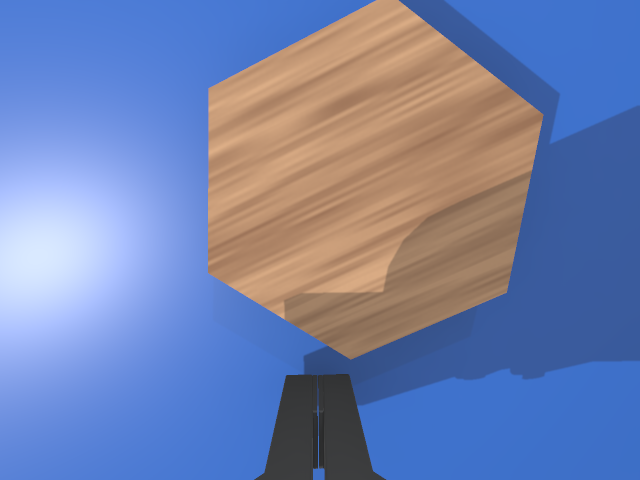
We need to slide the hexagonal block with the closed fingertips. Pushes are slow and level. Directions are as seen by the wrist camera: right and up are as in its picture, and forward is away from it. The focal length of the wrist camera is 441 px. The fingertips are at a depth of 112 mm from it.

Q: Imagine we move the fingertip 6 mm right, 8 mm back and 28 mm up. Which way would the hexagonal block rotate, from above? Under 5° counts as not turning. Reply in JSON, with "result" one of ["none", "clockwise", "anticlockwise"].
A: {"result": "none"}

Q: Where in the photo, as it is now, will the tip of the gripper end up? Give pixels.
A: [341, 296]

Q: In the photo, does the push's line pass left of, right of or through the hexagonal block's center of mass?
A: Through it
